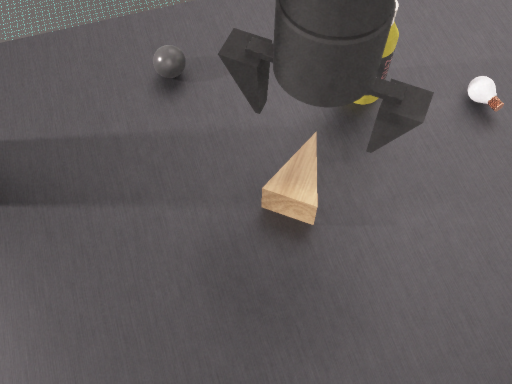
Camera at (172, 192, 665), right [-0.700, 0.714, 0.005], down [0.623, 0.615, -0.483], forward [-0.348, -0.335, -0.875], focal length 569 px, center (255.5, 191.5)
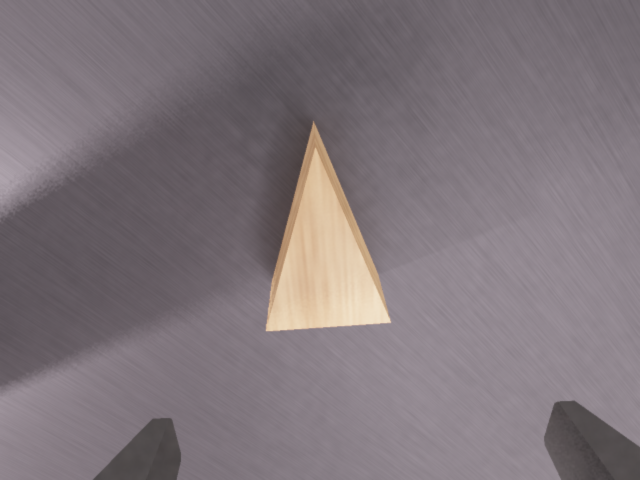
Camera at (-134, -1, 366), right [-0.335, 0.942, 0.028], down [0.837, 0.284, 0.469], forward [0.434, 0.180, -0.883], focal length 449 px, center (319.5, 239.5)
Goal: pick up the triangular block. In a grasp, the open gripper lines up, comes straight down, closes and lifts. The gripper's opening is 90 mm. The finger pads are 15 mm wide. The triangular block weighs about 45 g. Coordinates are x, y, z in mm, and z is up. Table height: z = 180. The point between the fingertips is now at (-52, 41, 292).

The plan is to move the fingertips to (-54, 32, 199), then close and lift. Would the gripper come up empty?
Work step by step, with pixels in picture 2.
Open fingertips: (212, 238) and (426, 230)
Their height above the table: 19 mm
Way in: clear.
The fingers overlap it by 19 mm from their tips.
Width at the pads: 34 mm
Once gripped, the pads press on it about 20° from head-on.
Weight: about 45 g
Center of mass: (323, 251), 8 mm horizontally from the middle of where it's gripped
The pads can hold that.
Answer: No

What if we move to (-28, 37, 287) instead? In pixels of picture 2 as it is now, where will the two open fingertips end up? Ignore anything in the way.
(150, 476) and (480, 462)

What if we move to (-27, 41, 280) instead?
(170, 456) and (480, 442)

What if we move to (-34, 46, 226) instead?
(223, 324) and (453, 315)
